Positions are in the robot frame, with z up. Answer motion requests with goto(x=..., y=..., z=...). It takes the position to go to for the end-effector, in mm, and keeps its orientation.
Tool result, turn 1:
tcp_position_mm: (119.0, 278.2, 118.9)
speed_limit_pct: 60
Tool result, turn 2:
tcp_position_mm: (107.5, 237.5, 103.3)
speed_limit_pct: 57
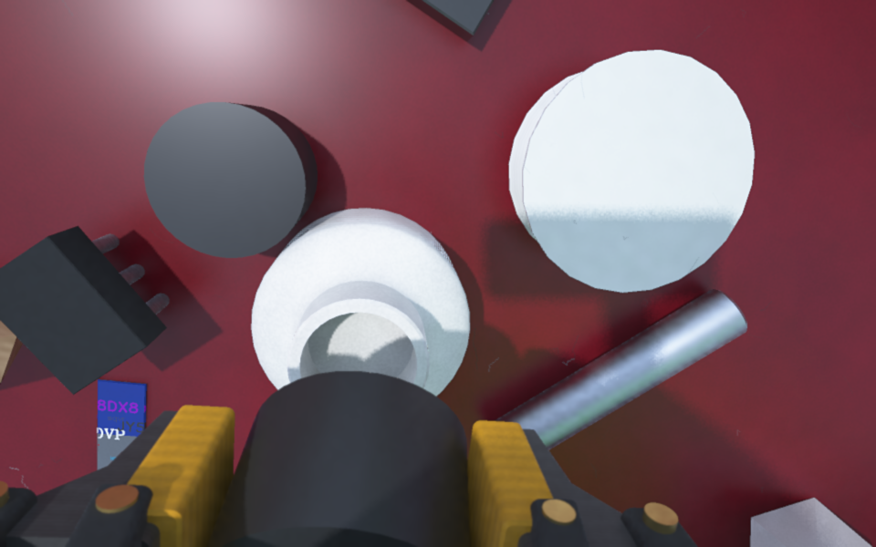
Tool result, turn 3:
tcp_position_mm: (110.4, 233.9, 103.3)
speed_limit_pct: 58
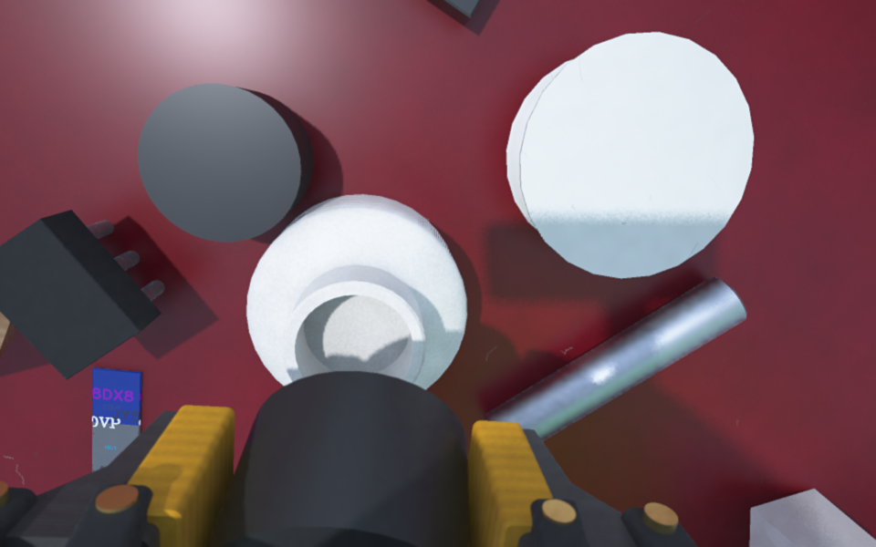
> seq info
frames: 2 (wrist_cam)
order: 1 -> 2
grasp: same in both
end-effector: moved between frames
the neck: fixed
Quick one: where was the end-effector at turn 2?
(107.5, 237.5, 103.3)
